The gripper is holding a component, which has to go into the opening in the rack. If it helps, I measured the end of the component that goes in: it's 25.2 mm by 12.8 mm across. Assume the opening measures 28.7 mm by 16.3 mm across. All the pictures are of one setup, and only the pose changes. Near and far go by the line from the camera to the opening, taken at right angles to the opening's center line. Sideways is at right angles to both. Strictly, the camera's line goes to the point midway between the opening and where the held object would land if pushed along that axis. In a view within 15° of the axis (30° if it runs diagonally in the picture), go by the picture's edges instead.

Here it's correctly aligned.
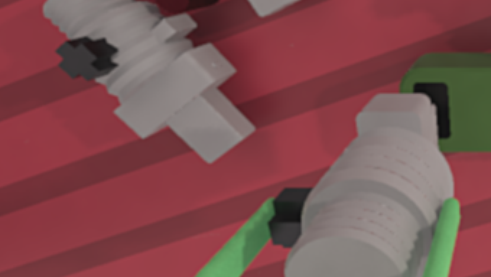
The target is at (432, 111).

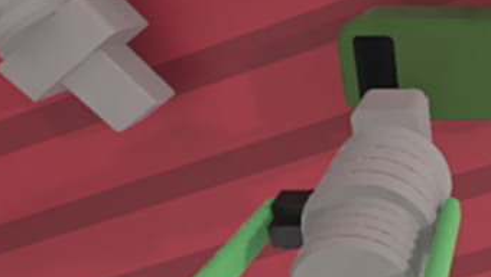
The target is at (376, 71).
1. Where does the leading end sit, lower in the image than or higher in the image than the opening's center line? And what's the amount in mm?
lower, 22.1 mm
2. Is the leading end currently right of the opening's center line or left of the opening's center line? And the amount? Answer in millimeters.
right, 13.5 mm
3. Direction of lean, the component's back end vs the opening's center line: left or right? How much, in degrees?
right, 2 deg

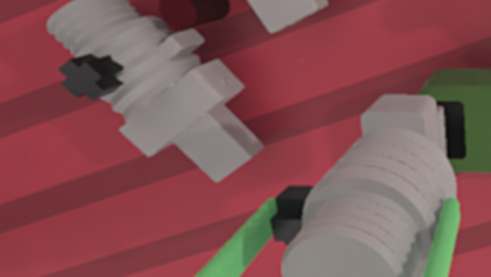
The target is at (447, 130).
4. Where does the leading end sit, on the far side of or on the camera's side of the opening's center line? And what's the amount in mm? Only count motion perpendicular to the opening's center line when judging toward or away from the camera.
camera's side, 2.0 mm
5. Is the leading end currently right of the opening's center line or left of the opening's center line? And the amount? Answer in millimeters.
left, 6.2 mm
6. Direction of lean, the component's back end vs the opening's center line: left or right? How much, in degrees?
left, 2 deg

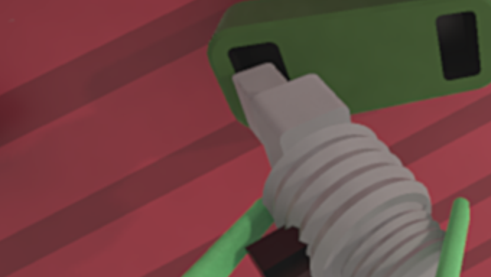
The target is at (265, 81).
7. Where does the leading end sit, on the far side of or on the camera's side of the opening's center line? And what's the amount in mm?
far side, 2.4 mm
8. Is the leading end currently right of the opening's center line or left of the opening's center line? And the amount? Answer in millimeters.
left, 0.8 mm
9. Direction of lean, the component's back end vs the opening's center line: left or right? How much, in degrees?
right, 31 deg

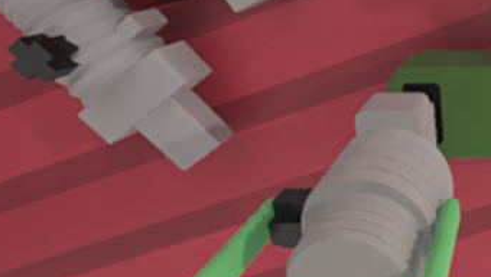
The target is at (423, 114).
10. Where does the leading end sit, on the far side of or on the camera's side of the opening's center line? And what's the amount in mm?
far side, 3.2 mm
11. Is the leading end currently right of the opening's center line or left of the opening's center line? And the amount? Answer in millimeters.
right, 1.8 mm
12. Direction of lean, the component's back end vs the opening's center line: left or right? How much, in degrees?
right, 1 deg
